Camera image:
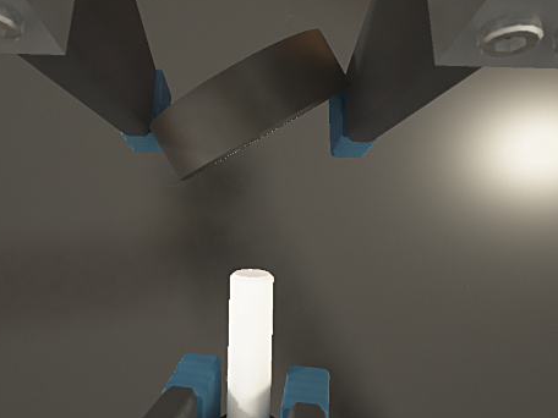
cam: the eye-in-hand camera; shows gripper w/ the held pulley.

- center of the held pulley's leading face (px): (266, 134)
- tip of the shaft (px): (251, 273)
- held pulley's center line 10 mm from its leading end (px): (245, 98)
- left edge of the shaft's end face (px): (234, 272)
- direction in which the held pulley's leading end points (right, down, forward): [0.49, 0.87, 0.01]
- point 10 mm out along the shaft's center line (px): (253, 226)
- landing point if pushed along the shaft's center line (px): (262, 263)
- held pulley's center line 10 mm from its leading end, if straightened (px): (267, 92)

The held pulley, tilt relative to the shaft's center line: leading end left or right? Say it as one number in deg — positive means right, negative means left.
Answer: 31.0

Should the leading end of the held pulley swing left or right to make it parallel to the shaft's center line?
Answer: left

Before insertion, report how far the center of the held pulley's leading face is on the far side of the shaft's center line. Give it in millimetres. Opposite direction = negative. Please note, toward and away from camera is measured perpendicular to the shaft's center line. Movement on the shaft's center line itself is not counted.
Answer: 10.0

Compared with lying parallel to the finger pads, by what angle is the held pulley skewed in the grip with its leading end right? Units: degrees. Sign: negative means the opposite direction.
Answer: 31.0

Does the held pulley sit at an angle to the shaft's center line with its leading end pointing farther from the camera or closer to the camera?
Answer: farther

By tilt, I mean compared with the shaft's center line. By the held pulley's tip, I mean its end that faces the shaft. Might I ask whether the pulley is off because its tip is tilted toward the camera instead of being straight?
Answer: No
